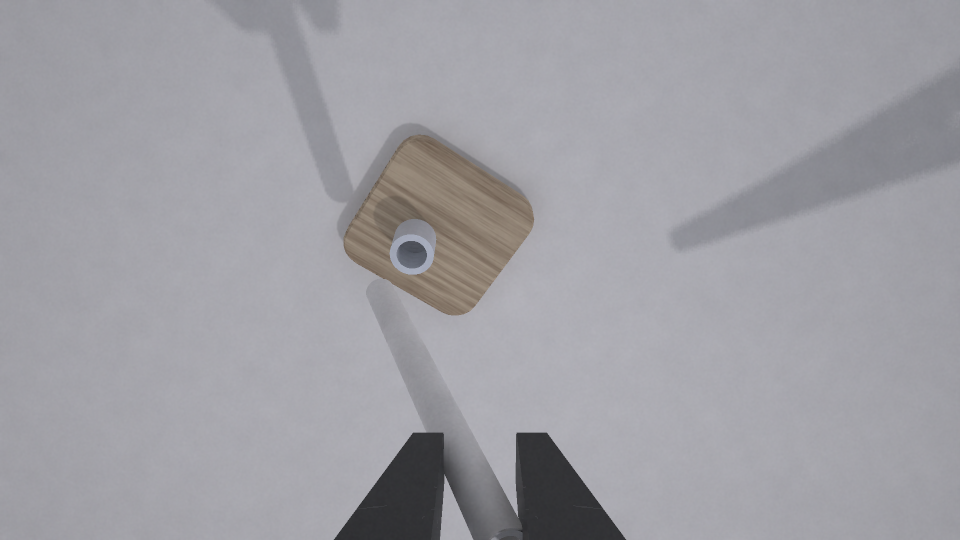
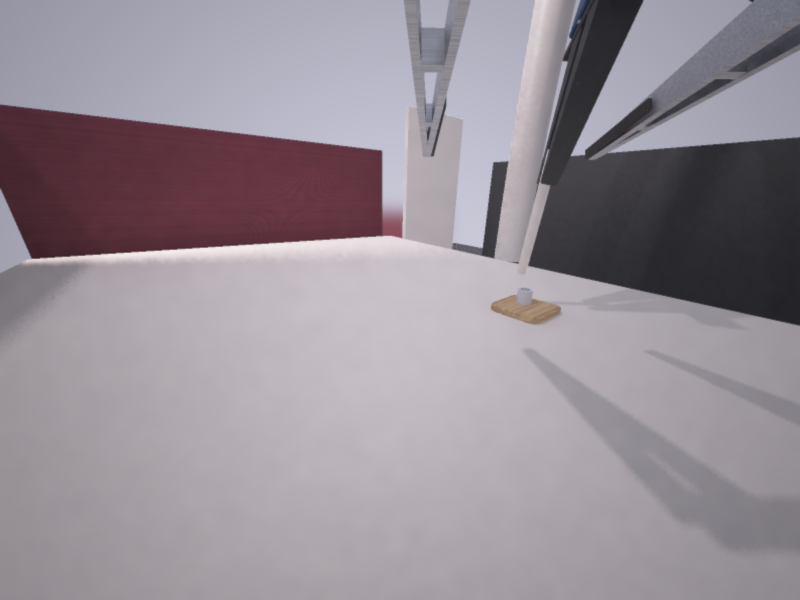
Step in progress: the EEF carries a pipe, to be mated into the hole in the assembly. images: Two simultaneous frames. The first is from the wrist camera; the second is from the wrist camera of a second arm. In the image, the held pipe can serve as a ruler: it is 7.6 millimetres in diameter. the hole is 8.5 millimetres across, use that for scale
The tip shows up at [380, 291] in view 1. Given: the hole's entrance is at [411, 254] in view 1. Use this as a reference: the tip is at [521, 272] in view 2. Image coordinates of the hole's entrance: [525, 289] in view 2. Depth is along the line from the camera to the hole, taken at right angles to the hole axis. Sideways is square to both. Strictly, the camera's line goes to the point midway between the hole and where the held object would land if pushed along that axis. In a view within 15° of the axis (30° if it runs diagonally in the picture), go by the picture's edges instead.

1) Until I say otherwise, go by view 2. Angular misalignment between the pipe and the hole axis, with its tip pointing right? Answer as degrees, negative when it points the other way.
-4
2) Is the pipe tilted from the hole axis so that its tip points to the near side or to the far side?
far side
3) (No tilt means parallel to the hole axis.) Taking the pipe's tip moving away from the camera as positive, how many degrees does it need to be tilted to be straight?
-18°
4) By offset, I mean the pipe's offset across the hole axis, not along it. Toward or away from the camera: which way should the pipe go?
Toward the camera
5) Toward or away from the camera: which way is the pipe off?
Away from the camera
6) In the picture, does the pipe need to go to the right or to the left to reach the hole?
It needs to go to the right.
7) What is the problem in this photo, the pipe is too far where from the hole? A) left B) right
A
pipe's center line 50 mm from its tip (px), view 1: [428, 390]
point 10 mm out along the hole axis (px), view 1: [408, 270]
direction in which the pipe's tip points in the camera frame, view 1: [-0.32, -0.38, 0.87]
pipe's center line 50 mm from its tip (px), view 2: [536, 216]
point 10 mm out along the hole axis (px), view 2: [527, 278]
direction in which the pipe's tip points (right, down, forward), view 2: [0.03, 0.76, 0.65]
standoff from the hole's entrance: 12.7 mm
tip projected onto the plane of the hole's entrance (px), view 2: [518, 286]
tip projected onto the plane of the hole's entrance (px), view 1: [386, 271]
